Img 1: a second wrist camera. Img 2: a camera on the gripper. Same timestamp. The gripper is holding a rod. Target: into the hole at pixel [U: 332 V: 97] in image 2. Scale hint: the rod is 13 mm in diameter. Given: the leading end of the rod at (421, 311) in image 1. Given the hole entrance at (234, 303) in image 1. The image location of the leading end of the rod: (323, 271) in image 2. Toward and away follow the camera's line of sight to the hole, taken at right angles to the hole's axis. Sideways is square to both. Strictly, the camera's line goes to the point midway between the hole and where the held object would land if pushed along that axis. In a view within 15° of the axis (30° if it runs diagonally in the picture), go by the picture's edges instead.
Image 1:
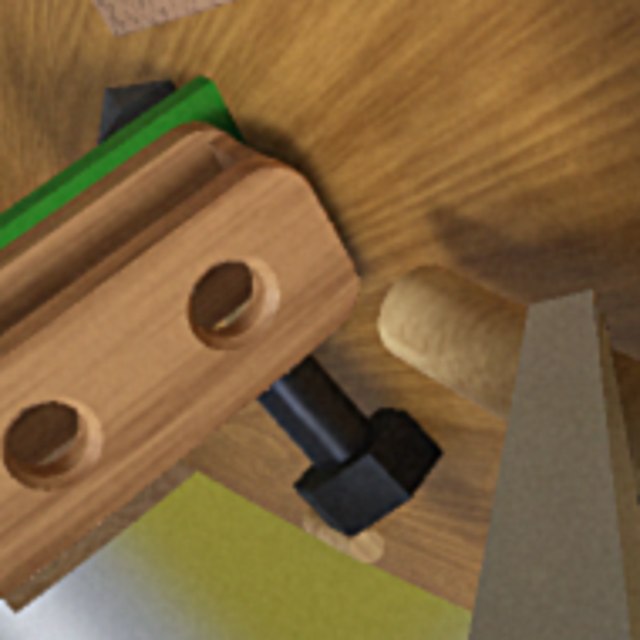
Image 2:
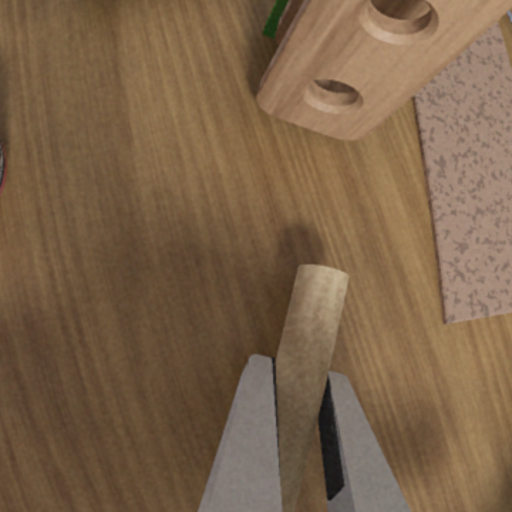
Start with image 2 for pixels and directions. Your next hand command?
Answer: Shift the rod 7 mm left and 13 mm towards the camera. Then slide it straight in.
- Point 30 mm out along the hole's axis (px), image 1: (341, 381)
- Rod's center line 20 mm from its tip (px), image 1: (529, 371)
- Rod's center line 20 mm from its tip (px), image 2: (306, 348)
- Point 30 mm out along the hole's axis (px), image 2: (308, 204)
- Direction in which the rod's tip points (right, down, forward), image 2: [0.23, -0.87, 0.44]
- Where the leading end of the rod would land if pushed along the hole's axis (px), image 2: (352, 126)
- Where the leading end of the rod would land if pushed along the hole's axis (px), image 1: (254, 214)
